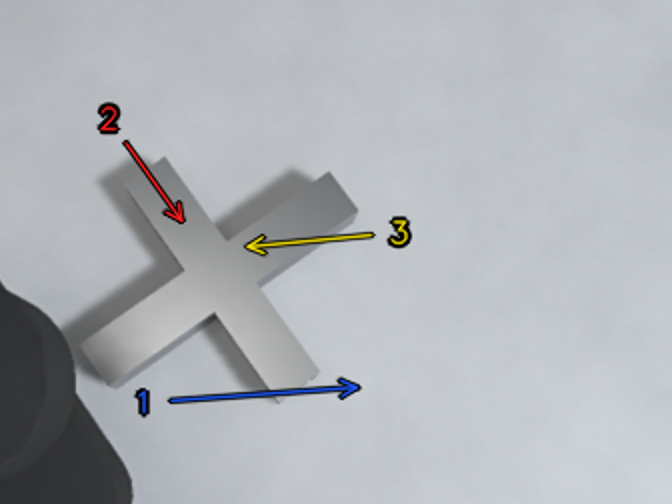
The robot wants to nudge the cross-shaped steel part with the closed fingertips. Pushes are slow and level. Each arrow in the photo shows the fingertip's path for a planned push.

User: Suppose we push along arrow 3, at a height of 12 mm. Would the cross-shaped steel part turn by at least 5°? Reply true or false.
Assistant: true
